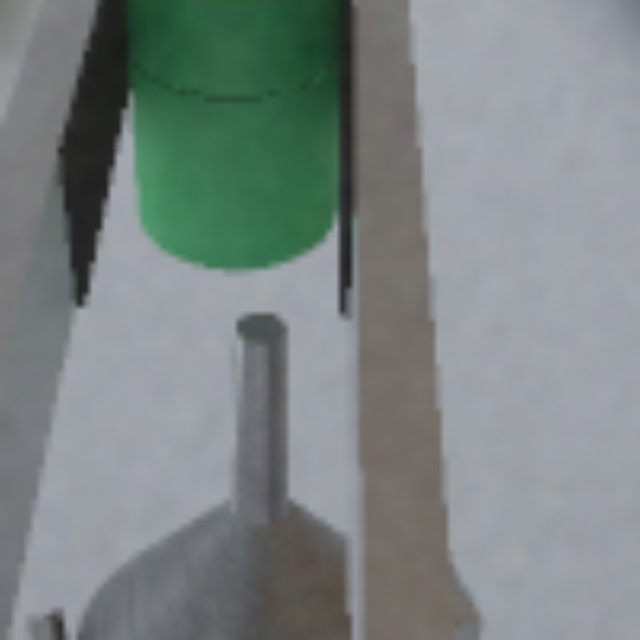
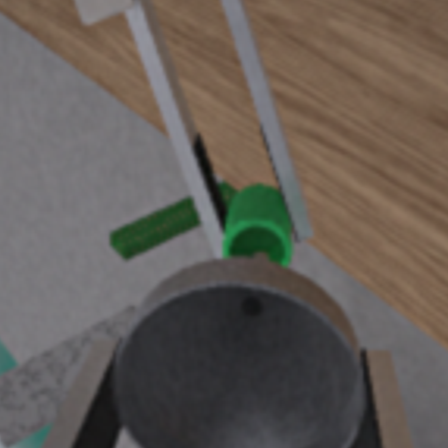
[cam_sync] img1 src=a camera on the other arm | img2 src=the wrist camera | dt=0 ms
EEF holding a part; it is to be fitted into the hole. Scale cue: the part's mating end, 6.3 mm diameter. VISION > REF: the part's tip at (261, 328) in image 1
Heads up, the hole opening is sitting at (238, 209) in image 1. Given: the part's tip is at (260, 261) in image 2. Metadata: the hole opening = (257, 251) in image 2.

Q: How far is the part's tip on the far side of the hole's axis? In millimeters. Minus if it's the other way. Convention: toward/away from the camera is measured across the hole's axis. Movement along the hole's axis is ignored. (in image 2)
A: -3.4

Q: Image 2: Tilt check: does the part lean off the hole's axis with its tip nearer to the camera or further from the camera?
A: further

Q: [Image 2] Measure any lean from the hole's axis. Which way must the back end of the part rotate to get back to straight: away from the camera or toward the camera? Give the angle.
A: Away from the camera, 3°

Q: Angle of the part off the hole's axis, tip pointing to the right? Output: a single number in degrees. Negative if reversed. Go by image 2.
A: 2

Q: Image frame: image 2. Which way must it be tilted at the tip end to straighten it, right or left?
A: left
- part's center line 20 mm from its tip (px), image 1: (259, 468)
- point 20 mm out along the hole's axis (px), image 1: (242, 358)
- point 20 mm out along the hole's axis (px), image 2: (254, 286)
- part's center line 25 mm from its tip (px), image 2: (252, 304)
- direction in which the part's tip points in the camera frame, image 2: [0.03, -0.38, 0.93]
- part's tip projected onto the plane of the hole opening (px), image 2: (261, 240)
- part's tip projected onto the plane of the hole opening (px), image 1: (259, 228)

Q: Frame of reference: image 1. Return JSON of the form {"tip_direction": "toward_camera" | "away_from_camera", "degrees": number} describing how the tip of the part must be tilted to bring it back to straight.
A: {"tip_direction": "toward_camera", "degrees": 4}

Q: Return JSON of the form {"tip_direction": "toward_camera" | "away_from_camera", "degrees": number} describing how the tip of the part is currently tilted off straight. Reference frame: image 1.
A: {"tip_direction": "away_from_camera", "degrees": 4}
